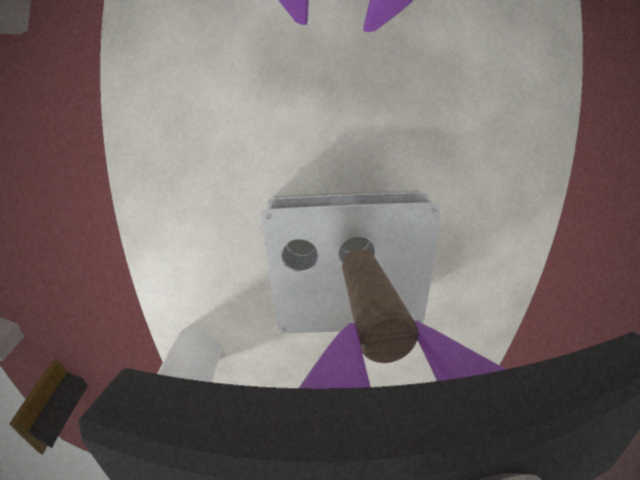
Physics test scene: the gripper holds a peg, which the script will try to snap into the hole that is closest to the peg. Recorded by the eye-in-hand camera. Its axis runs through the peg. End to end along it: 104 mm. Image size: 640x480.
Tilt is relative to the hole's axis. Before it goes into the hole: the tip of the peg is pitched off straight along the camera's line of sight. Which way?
Away from the lens
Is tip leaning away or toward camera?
away
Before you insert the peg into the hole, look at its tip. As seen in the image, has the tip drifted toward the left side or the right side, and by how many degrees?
The left side, 3 degrees
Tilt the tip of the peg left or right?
Right
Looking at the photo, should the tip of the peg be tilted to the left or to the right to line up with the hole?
To the right.
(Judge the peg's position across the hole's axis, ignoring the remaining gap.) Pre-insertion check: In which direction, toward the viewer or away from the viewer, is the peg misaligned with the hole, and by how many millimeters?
Away from the viewer, 2.6 mm
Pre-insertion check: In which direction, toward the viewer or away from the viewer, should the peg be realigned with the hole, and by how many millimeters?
Toward the viewer, 2.6 mm
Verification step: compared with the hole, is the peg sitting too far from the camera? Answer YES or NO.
YES
